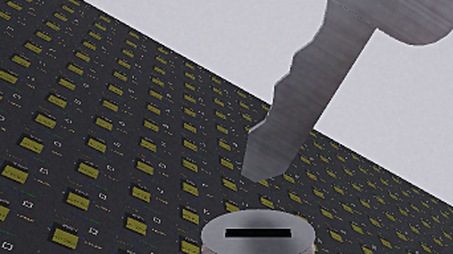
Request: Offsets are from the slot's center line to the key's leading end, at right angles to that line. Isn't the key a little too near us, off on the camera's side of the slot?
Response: No
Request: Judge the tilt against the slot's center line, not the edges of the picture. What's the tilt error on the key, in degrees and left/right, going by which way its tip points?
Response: 30.2° left
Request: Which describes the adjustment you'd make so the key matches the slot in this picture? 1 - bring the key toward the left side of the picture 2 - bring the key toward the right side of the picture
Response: 2
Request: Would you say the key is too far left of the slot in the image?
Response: Yes
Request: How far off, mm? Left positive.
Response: 1.2 mm
